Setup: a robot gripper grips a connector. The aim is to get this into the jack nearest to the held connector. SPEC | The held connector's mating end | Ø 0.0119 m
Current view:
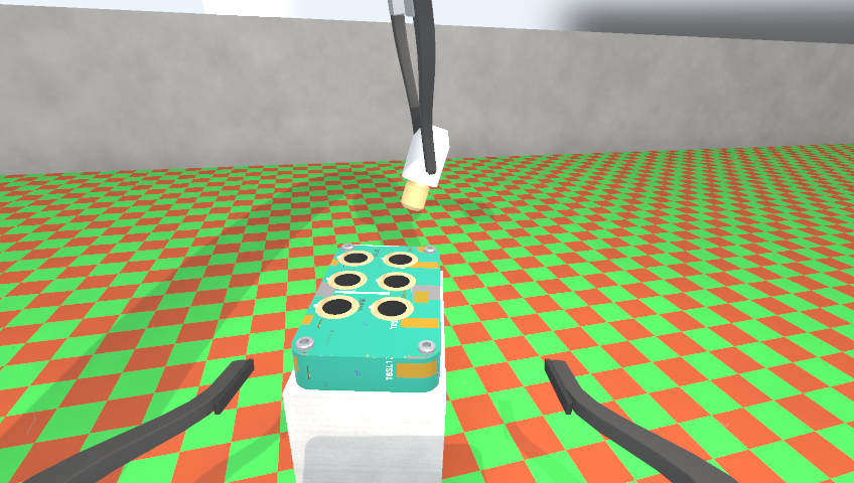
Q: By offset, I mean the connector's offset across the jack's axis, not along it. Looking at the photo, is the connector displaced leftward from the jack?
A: No
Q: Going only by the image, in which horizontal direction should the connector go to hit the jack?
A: Leftward
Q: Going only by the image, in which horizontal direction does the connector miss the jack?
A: Rightward
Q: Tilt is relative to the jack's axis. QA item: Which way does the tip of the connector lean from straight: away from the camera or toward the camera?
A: The tip leans 10° toward the camera.
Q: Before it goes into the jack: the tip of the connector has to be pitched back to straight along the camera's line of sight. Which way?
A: Away from the lens
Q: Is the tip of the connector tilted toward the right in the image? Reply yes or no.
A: no
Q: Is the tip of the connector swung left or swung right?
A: It's swung left.
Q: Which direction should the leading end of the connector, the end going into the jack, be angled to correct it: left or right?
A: right
